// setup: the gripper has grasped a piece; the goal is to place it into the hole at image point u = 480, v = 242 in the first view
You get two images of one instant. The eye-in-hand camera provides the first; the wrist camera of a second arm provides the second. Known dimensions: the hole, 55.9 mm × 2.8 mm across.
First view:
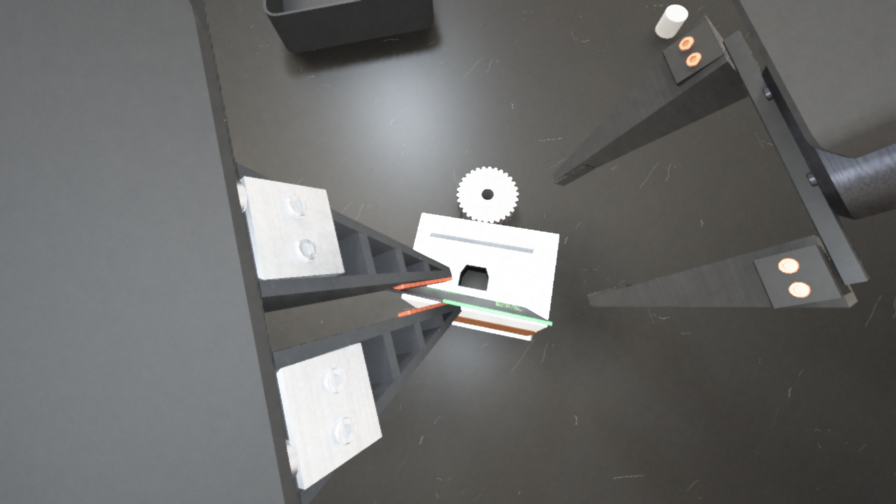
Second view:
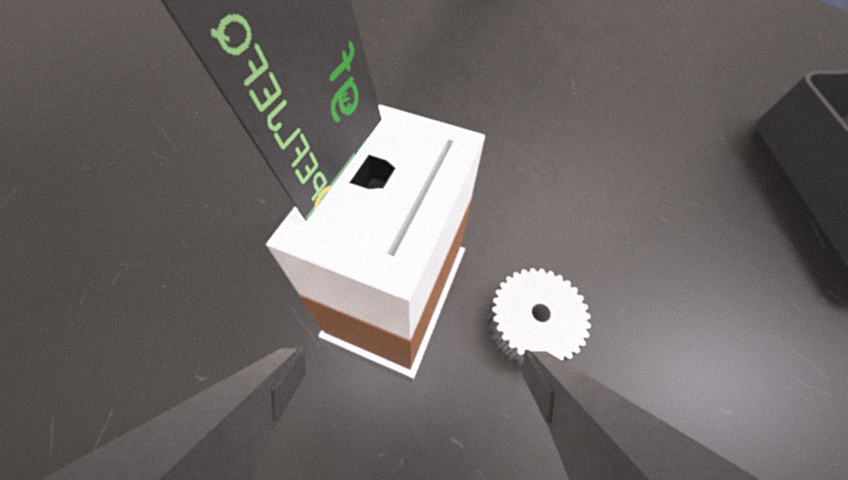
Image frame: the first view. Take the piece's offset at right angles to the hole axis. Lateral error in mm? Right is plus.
-5 mm

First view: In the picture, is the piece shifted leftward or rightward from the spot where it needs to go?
It's shifted leftward.

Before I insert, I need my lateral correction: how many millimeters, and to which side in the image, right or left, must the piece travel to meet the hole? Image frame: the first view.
5 mm, right

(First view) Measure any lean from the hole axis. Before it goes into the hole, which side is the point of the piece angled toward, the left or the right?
It's angled toward the right.

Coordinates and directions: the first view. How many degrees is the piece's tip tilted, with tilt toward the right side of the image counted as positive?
2°

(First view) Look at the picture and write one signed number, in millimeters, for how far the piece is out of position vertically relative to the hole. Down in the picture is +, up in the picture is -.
+29 mm

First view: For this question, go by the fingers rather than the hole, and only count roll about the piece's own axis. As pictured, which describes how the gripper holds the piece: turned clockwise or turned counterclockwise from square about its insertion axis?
It's held turned clockwise from square.

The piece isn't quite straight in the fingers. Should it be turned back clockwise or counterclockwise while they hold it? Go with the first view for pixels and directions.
It should be turned back counterclockwise, 27 degrees.

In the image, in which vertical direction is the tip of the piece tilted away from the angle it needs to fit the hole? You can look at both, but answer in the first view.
Up
